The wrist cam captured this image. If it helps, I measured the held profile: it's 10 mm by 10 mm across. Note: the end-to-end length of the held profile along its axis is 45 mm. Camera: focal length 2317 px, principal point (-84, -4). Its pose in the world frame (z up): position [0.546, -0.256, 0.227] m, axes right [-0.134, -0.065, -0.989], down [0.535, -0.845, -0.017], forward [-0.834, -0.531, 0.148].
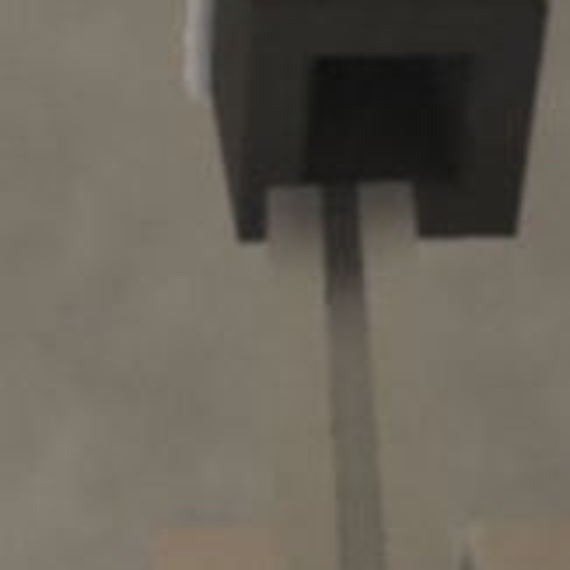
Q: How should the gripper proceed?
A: Swing the held profile's tail end 6 deg right, pivoting on its tip. Turn it 7 deg clockwise, as seen from its tail end. Move the held profile 5.3 mm right and 3.5 mm closer to the camera. Then push it straight in.
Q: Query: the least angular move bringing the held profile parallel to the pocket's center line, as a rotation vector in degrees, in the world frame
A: [0, 6, 0]
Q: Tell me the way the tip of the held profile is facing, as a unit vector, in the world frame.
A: [-1.00, -0.01, 0.02]
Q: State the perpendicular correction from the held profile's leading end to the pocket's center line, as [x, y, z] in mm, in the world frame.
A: [-0.6, 4.7, -4.2]
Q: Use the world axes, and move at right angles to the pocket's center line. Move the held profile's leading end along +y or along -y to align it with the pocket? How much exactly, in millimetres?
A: 4.7 mm +y
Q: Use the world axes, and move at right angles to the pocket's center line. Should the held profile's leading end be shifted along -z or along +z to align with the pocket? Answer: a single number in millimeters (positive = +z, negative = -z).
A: -4.2
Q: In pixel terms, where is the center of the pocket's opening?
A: (388, 126)
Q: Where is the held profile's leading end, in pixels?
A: (342, 240)
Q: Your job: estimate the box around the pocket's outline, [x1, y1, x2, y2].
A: [304, 59, 476, 191]
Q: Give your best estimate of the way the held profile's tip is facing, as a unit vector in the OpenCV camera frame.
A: [0.12, -0.53, 0.84]
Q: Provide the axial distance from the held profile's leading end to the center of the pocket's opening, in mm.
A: 7.1
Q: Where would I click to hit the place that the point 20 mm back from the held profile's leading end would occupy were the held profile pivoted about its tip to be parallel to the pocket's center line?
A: (389, 434)
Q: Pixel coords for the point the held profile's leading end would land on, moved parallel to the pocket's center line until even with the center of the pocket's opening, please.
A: (327, 180)
